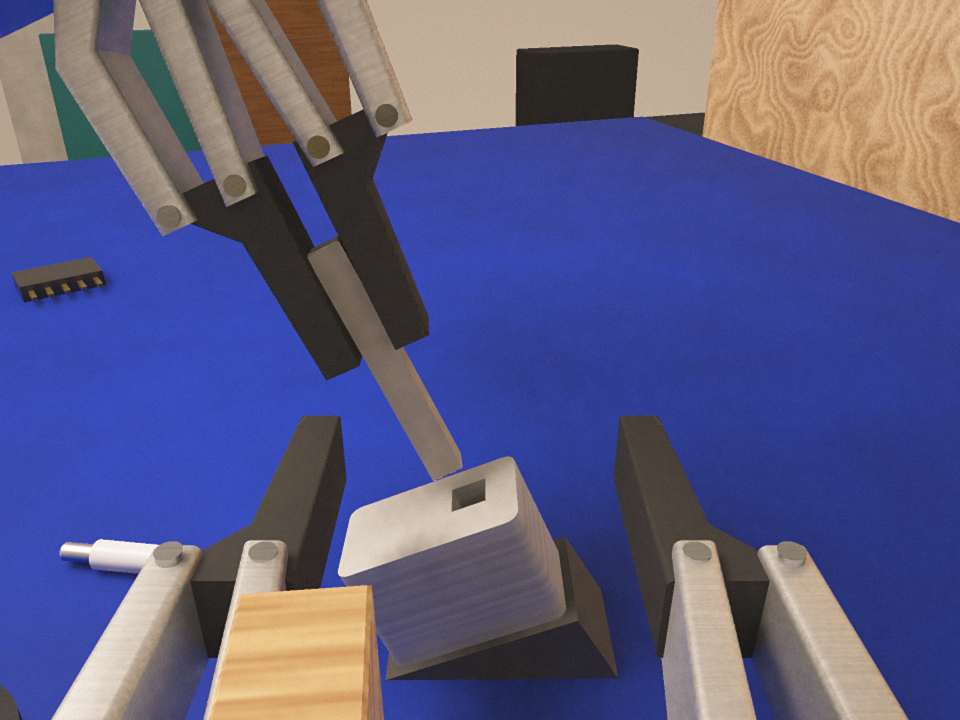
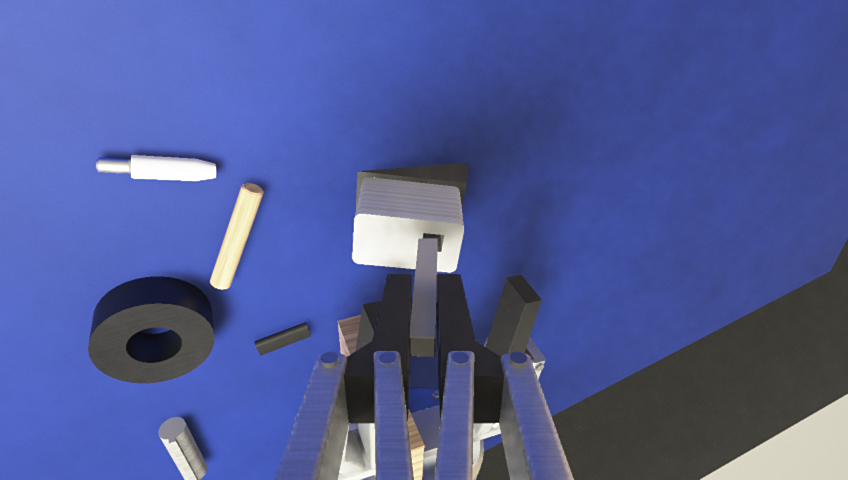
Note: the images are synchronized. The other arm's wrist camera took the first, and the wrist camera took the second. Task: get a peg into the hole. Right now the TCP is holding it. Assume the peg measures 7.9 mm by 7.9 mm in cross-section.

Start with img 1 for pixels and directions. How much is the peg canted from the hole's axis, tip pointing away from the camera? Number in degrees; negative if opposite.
-6
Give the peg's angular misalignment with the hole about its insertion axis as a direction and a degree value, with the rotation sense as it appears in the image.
anticlockwise 7 deg
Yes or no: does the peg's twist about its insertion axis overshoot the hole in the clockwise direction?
No
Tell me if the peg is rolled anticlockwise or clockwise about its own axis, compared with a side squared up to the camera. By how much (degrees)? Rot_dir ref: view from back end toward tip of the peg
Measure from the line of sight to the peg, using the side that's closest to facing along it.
clockwise, 11°
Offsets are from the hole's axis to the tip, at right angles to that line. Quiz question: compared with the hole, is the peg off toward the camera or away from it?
Away from it
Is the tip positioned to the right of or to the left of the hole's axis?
left
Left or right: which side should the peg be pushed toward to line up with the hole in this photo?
right
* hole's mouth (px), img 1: (468, 494)
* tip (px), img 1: (447, 468)
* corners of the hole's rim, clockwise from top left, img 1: (452, 489), (485, 478), (485, 500), (451, 512)
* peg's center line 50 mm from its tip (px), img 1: (349, 290)
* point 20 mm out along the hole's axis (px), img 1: (434, 431)
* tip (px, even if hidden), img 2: (428, 246)
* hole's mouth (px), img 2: (432, 242)
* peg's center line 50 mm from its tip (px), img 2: (423, 323)
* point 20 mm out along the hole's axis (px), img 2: (433, 271)
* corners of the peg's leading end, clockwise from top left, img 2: (419, 238), (436, 239), (436, 253), (419, 253)
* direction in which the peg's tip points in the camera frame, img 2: [0.04, -0.49, 0.87]
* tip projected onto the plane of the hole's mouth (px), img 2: (427, 236)
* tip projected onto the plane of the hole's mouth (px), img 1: (459, 490)
